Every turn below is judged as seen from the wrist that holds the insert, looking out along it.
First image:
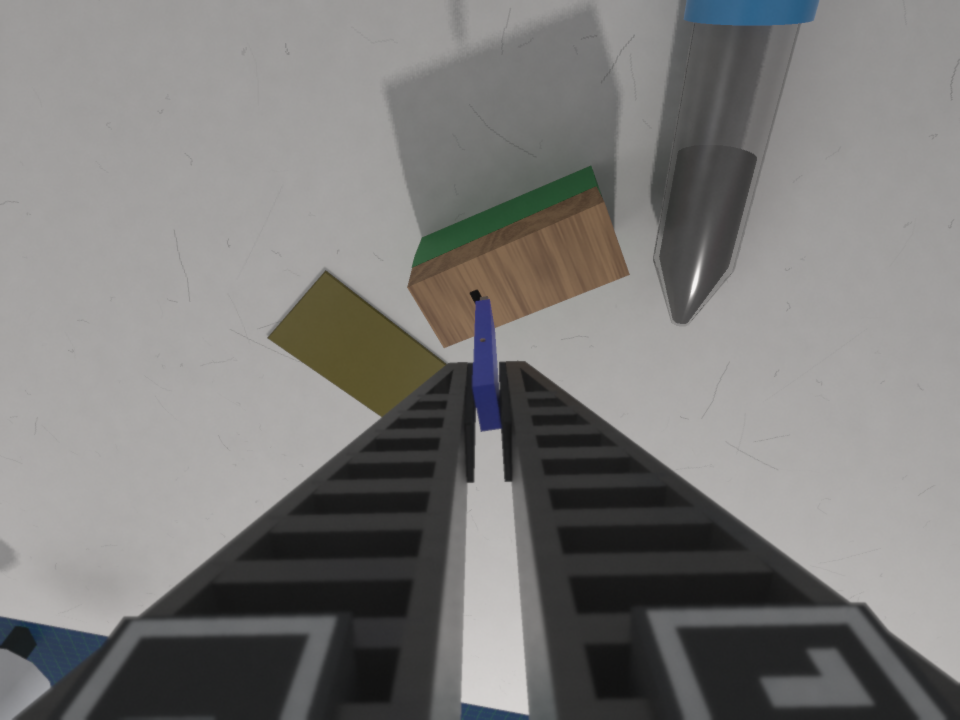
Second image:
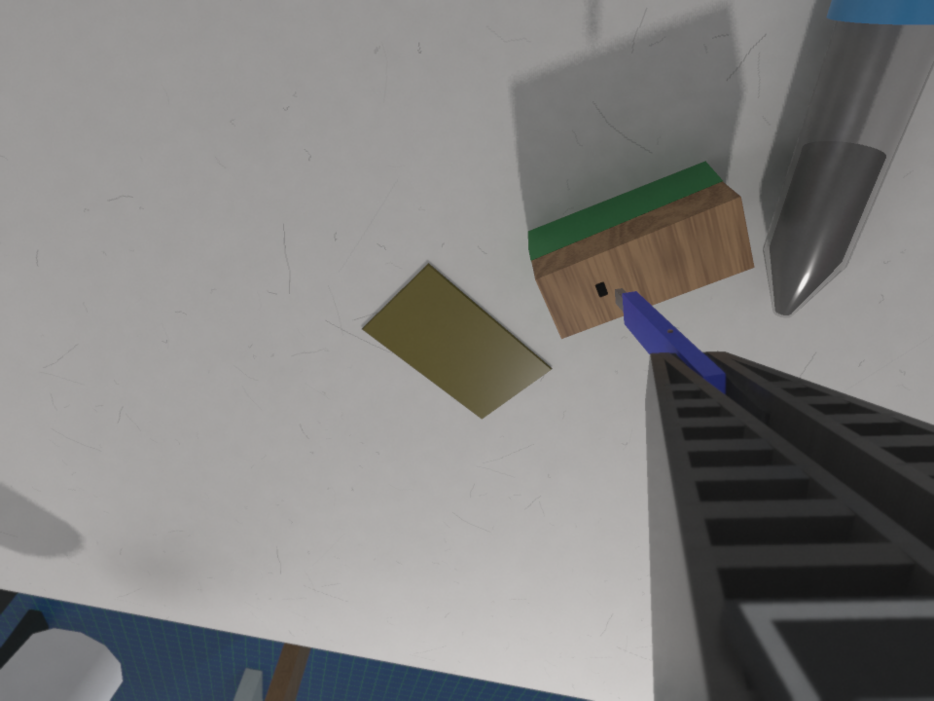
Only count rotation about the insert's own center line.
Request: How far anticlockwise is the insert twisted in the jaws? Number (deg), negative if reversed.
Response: 7.8
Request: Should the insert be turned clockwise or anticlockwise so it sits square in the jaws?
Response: clockwise
